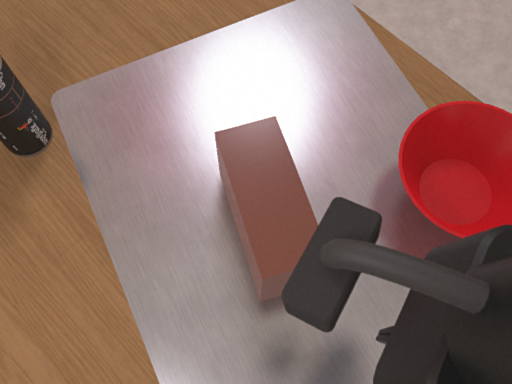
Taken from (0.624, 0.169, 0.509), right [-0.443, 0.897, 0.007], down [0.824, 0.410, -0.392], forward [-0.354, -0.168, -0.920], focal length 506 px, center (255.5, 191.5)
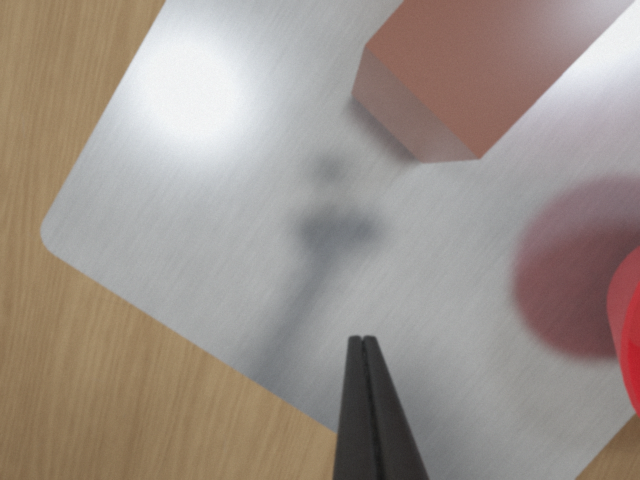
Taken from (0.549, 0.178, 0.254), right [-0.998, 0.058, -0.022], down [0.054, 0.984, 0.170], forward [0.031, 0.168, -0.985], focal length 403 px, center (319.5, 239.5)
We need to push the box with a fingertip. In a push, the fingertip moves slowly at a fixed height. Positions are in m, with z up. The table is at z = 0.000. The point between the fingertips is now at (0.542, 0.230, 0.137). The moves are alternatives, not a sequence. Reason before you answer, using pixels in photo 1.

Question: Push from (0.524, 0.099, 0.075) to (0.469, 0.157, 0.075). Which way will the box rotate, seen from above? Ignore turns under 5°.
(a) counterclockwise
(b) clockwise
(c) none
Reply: Center of mass: (267, 210)
Path: (232, 259) to (317, 233)
Looking along the push, its line passes 0.044 m right of the center of mass.
Pushing on the right turns it counterclockwise.
Answer: a

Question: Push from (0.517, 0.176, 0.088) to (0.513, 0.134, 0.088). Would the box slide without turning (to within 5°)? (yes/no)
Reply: Center of mass: (267, 210)
Path: (317, 286) to (273, 261)
Looking along the push, its line passes 0.051 m left of the center of mass.
Pushing on the left turns it clockwise.
Answer: no
